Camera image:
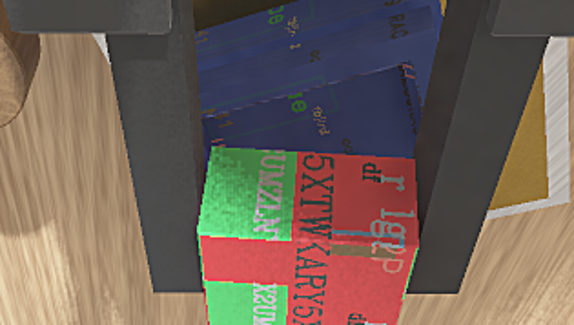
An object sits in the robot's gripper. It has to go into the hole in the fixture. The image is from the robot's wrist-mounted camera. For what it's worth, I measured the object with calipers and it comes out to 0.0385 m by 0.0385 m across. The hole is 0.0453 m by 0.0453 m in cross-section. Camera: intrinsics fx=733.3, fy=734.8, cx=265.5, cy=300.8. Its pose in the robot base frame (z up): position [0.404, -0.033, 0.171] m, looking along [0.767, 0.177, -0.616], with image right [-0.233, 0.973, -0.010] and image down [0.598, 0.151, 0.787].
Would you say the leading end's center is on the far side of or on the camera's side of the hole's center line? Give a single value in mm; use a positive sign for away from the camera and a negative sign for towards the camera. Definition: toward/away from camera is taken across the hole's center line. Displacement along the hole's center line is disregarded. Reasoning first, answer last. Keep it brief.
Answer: Leading end at [307, 217], hole at [322, 178]
Gap along the axis ≈ 15.1 mm
Pushed straight in, it lands at [305, 169]
Its miss has a component of 9.9 px towards the camera
Scale that way ≈ 3.34 px/mm
Offset = 9.9 / 3.34 = 3.0 mm
Answer: -3.0
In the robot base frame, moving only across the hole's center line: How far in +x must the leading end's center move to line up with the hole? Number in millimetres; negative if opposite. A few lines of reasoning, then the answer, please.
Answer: Move right ≈ 3.6 mm, along [-0.31, 0.95, 0.00]
Move away from the camera ≈ 3.0 mm, along [0.95, 0.31, 0.00]
x: 3.6 × -0.31 + 3.0 × 0.95 = 1.7 mm
Answer: +1.7
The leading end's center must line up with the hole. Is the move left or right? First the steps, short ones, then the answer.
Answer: Leading end at [307, 217], hole at [322, 178]
Gap along the axis ≈ 15.1 mm
Pushed straight in, it lands at [305, 169]
Its miss has a component of 16.1 px left
Scale that way ≈ 4.44 px/mm
Offset = 16.1 / 4.44 = 3.6 mm
Answer: Right
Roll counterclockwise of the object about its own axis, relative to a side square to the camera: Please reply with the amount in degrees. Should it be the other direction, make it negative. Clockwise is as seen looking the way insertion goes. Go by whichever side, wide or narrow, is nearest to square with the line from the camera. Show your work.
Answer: Across its leading end, its midline runs from [219, 211] to [396, 223]
Square to the camera, that would run from [219, 212] to [396, 222]
So it's rolled about 1° clockwise
Answer: -1
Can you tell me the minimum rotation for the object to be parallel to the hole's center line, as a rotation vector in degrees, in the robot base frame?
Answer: [-3, -5, 0]
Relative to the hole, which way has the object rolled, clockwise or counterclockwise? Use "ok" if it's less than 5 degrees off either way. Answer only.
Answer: Clockwise
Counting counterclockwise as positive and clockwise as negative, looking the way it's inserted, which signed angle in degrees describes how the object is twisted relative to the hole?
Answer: -19°
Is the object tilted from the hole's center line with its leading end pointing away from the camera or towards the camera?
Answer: Towards
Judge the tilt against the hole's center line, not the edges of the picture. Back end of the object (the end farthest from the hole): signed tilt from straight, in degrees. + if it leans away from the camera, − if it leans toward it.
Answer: 4°
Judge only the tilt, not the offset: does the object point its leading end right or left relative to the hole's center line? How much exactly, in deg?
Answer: Right, 4 degrees
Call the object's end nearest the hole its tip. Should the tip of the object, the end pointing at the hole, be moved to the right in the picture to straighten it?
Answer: No
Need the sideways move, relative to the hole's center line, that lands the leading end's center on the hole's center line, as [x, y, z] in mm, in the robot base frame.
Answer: [1.7, 4.4, 0.0]
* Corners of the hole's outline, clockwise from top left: [191, 127], [403, 69], [437, 223], [260, 261]
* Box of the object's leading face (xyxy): [214, 146, 411, 276]
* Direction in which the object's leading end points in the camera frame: [0.08, -0.82, 0.56]
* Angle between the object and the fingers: 93 degrees
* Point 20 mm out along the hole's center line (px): [325, 243]
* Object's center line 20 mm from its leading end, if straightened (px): [310, 291]
